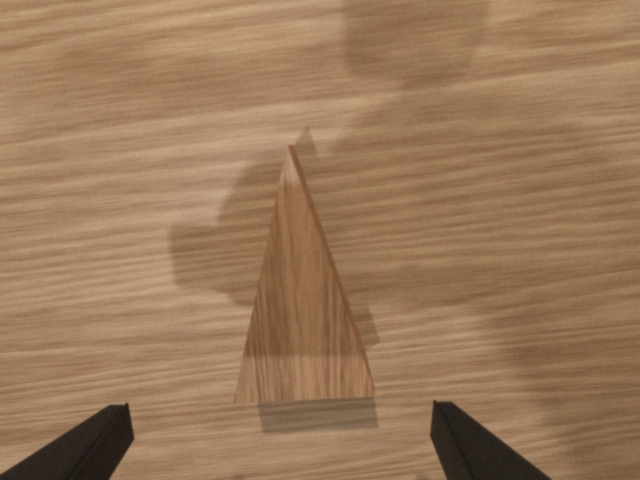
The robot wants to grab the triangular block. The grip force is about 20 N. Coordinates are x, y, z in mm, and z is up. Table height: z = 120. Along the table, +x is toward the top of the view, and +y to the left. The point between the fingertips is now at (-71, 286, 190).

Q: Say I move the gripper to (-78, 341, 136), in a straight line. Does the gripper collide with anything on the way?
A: Yes.

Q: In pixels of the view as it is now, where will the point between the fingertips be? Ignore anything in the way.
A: (165, 336)

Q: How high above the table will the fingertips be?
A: 16 mm
